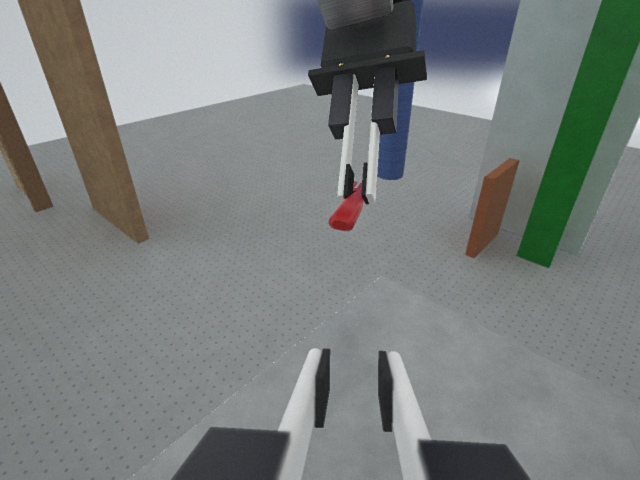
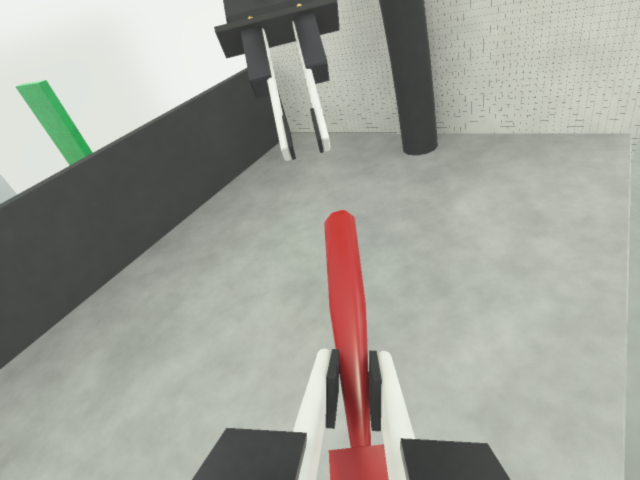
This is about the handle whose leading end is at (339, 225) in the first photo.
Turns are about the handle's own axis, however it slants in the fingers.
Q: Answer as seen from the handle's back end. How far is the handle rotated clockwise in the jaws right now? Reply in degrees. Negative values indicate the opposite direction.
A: -15
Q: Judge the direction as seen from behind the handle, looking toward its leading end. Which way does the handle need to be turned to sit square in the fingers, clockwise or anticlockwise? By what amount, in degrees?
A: 15 degrees clockwise
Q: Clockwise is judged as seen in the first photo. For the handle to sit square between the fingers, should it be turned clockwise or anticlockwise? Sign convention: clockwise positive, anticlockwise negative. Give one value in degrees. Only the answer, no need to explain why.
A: -15
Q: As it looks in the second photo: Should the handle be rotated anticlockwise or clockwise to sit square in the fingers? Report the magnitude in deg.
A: 15 degrees clockwise
